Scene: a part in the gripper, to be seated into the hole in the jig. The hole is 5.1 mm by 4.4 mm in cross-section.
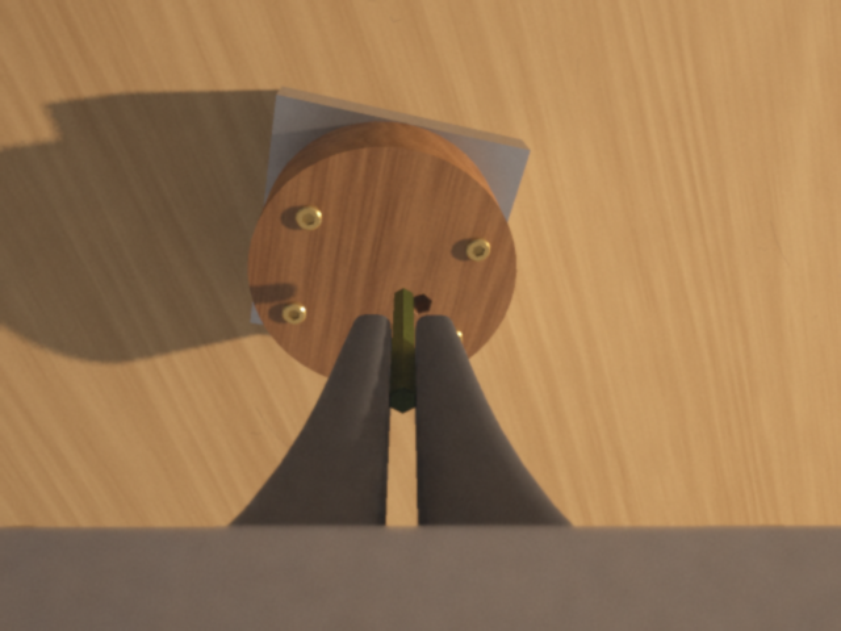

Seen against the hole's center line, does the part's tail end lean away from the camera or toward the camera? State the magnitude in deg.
toward, 9°

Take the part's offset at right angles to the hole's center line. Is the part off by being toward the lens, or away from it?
Toward the lens, 8 mm.

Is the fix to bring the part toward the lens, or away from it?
Away from the lens, 8 mm.
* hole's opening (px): [420, 304]
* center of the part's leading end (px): [403, 297]
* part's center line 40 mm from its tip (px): [402, 398]
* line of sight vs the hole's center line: 30°
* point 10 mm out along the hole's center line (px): [423, 328]
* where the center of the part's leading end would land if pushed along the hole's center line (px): [401, 274]
